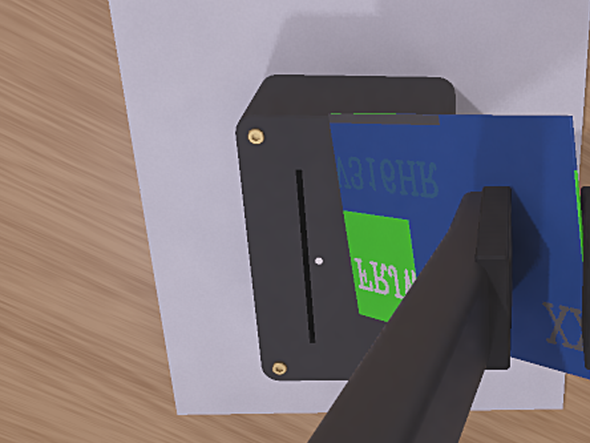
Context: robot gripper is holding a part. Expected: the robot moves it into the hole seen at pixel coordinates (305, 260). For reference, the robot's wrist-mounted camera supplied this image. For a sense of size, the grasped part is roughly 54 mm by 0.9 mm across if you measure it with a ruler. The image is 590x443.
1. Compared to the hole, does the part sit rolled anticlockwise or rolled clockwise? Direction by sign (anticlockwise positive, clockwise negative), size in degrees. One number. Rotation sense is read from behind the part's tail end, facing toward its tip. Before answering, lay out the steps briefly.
Across its tip, its midline runs from (330,119) to (359,308)
Matched to the hole, that would run from (333,118) to (356,309)
So it's rolled about 2° anticlockwise
So: 2
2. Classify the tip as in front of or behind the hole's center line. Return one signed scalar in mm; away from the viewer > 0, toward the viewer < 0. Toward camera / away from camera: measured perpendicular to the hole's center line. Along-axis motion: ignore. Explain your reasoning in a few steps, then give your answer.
Tip at (345,216), hole at (305,260)
Gap along the axis ≈ 9.7 mm
Pushed straight in, it lands at (348,201)
Its miss has a component of 67.9 px toward the viewer
Scale that way ≈ 3.23 px/mm
Offset = 67.9 / 3.23 = 21.0 mm
So: -21.0
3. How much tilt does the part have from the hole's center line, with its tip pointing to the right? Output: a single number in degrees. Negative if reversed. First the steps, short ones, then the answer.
Tip at (345,216)
50 mm back along its center line: (466,234)
If it were straight, that would be at (322,313)
The difference has a component of 120.4 px to the right
At about 4.56 px/mm, that's 120.4 / 4.56 = 26.4 mm
Its tail end leans asin(26.4 / 50) = 32° that way, so its tip points to the left
So: -32
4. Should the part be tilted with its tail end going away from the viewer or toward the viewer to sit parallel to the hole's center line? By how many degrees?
29° away
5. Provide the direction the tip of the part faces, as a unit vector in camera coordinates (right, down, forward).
[-0.69, -0.12, 0.71]
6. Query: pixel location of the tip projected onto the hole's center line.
(301,276)
